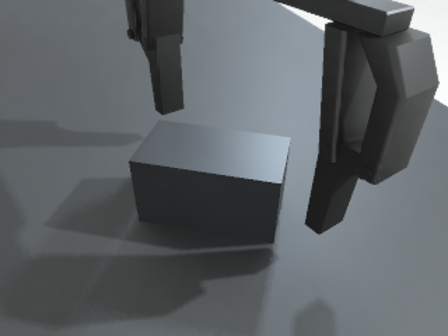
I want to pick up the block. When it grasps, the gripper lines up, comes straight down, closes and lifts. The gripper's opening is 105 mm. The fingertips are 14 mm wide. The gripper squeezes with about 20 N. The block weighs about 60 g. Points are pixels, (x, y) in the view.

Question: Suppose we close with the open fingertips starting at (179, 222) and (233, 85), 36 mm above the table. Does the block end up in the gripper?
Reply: No.
